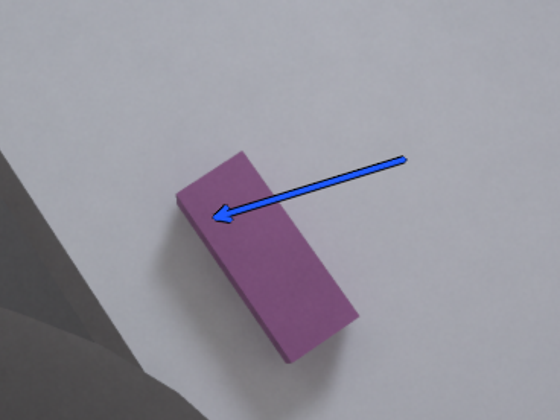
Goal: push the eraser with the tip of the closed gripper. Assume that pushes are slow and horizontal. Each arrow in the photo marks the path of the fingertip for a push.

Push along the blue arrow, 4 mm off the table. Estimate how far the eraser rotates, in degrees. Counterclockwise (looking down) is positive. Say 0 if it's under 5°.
40
